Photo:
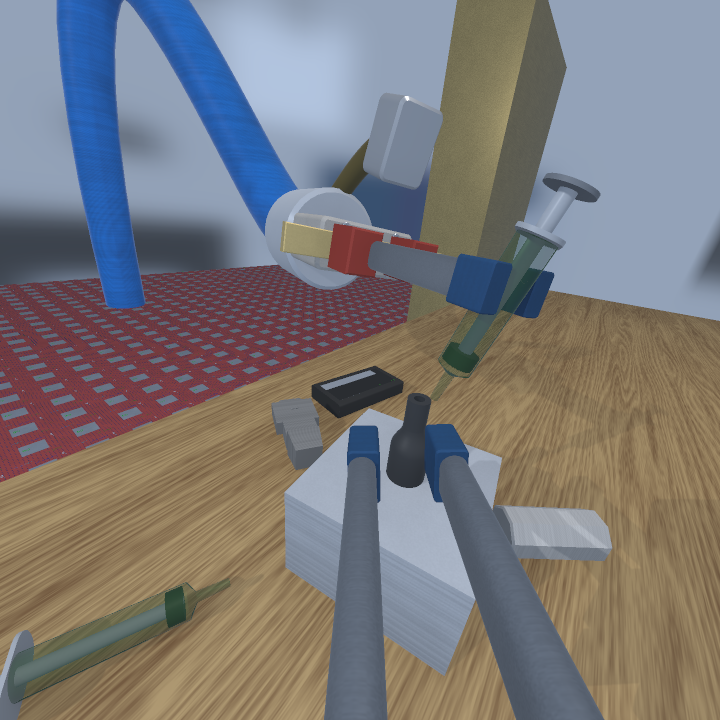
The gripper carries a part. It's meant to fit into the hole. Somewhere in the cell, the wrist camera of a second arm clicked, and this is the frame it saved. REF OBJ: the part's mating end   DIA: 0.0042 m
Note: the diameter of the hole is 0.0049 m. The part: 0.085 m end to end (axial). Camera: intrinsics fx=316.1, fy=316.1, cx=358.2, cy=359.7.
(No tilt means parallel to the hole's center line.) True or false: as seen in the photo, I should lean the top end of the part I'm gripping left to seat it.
True

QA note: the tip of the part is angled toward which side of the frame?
Left

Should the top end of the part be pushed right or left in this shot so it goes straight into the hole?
Left.

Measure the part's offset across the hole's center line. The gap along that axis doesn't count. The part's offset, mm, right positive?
5.7 mm
